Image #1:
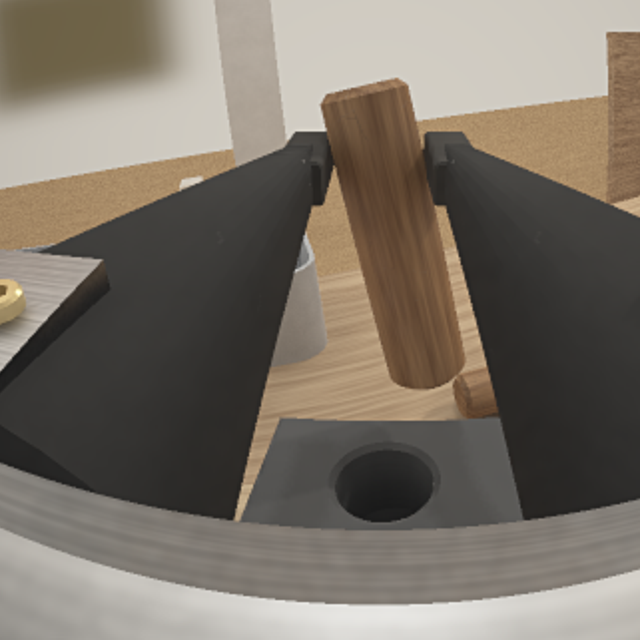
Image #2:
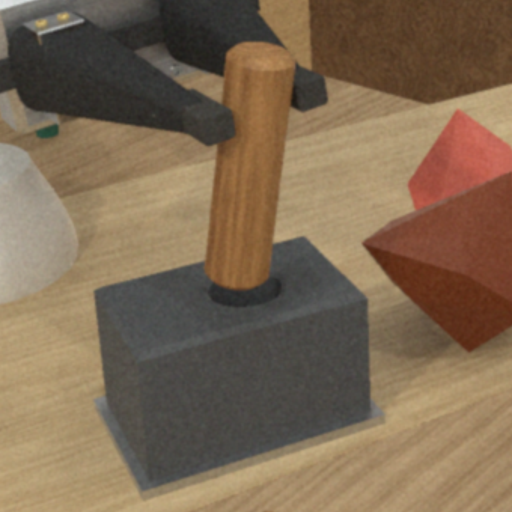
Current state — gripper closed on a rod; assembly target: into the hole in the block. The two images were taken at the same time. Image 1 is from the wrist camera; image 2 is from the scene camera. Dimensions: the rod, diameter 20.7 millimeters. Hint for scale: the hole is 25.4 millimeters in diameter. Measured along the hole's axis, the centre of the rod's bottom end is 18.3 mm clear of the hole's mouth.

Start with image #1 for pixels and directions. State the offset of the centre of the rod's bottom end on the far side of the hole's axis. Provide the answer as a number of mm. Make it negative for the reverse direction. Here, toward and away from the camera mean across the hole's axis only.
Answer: 22.0
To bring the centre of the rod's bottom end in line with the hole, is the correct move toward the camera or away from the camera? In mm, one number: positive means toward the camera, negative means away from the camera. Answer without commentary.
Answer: 22.0
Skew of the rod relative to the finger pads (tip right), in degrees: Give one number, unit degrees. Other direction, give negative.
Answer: 13.0
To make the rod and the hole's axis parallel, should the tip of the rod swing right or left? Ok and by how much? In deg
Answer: left, 7.7 deg
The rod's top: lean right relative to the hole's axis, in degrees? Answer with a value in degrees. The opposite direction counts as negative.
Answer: -7.7
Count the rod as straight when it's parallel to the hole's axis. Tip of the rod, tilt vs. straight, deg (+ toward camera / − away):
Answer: 5.1°
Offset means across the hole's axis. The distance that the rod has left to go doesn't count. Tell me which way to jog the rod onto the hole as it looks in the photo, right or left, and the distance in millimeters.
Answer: Left, 14.1 millimeters
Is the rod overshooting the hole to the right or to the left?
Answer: right
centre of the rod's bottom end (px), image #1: (428, 371)
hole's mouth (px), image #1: (383, 480)
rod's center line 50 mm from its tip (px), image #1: (387, 195)
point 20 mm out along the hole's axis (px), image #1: (376, 428)
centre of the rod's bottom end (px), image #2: (236, 276)
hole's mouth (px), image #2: (244, 285)
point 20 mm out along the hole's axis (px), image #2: (241, 233)
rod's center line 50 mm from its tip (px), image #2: (252, 133)
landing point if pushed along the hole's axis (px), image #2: (239, 326)
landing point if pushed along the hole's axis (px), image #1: (431, 419)
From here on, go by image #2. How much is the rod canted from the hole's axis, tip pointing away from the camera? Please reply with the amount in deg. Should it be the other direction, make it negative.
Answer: 1.0
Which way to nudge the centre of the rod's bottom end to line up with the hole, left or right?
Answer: right
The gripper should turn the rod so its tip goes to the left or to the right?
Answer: So the tip goes to the right.
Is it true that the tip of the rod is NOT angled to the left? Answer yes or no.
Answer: no
